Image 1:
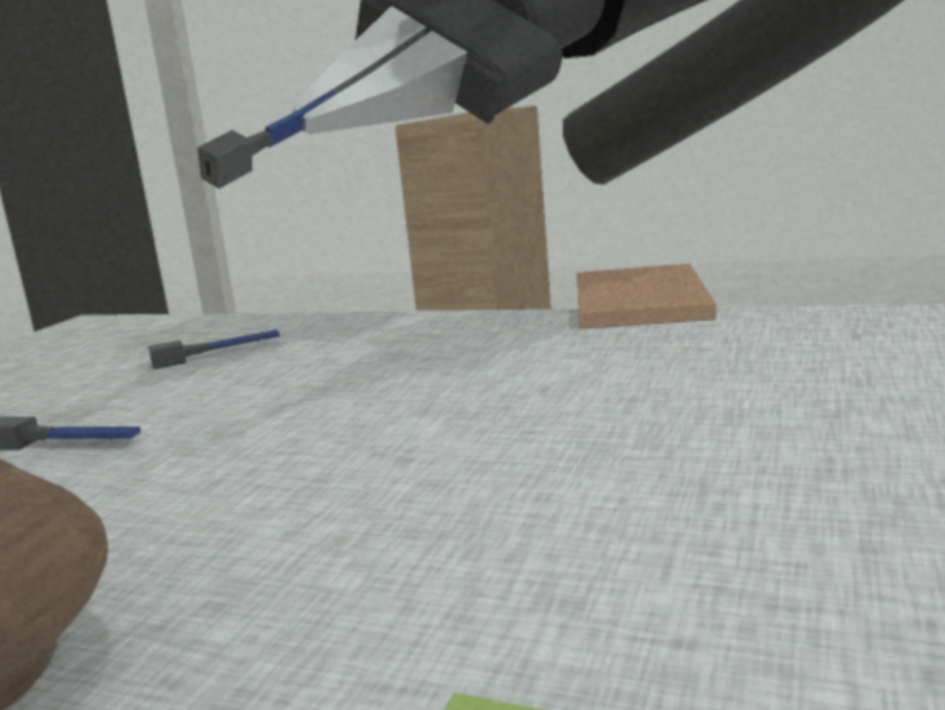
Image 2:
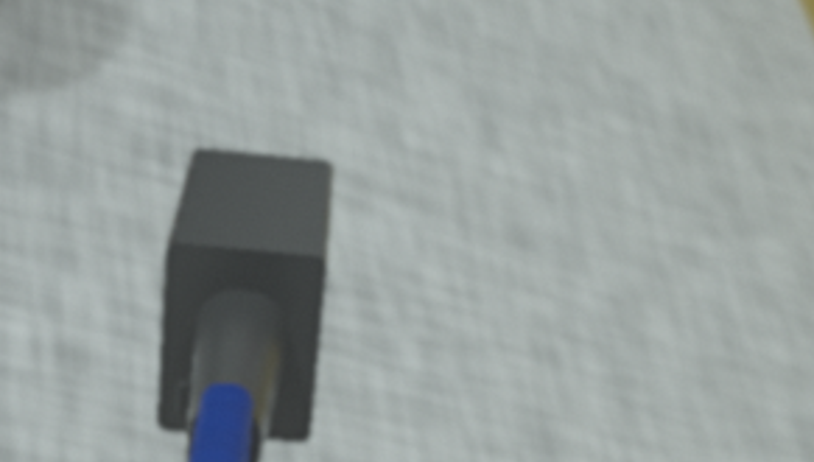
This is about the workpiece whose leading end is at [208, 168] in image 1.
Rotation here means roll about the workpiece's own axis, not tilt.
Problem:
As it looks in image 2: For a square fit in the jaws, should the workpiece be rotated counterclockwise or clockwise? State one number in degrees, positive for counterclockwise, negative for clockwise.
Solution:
7
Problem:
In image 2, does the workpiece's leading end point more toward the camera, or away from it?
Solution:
away
